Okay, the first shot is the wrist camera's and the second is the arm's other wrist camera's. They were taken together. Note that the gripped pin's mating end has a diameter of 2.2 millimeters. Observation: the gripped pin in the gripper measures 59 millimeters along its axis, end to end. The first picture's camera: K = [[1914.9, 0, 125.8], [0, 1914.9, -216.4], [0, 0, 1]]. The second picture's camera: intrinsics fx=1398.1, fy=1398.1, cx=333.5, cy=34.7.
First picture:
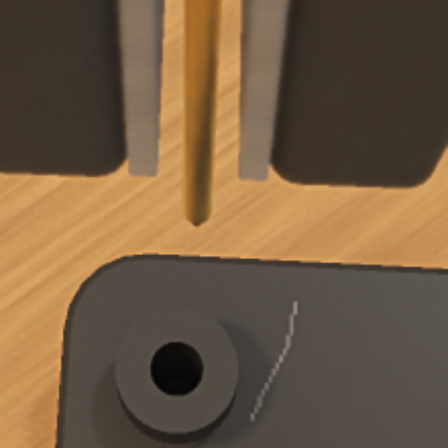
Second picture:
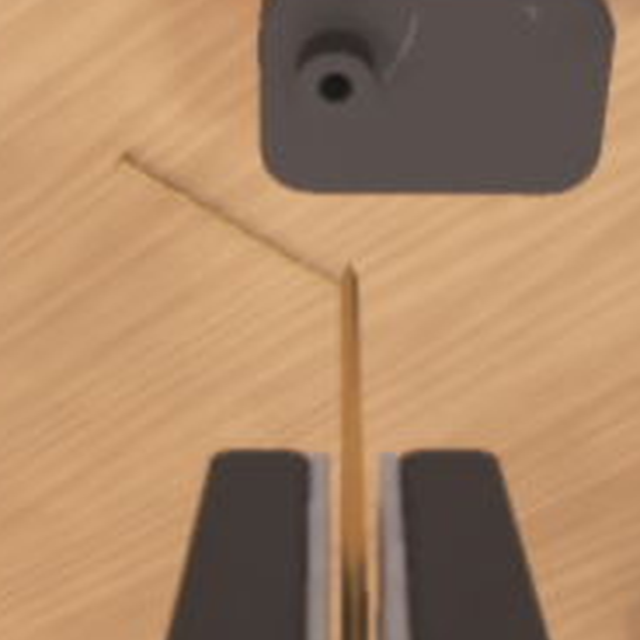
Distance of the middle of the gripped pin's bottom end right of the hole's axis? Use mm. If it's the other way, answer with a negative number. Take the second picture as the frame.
1.5

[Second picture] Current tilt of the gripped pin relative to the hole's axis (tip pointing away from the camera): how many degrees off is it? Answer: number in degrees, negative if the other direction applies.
6

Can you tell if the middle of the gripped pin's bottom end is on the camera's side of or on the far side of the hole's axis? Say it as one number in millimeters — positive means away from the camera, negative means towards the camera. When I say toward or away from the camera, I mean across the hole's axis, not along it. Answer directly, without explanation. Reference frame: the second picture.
-2.8

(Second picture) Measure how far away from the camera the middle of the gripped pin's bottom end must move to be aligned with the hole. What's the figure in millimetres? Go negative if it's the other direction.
2.8
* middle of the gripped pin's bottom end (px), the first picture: [196, 224]
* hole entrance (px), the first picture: [176, 368]
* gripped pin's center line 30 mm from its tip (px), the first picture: [201, 58]
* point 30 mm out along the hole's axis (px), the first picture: [176, 302]
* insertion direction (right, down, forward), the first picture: [0.02, 0.45, 0.89]
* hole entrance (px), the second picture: [335, 88]
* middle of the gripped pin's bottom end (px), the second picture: [348, 264]
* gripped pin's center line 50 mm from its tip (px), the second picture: [354, 595]
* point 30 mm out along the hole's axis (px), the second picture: [335, 212]
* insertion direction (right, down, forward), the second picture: [0.00, -0.49, 0.87]
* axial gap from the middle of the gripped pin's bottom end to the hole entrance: 44.0 mm
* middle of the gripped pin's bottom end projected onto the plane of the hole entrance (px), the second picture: [345, 71]
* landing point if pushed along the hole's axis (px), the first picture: [192, 338]

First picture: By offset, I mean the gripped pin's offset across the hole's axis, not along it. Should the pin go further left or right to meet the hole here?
left

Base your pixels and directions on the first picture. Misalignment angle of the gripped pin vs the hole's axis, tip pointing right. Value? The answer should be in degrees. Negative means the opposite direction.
0

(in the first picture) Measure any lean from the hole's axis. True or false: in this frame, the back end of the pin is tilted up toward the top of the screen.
True

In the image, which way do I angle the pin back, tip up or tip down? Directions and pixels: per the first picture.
Tip up
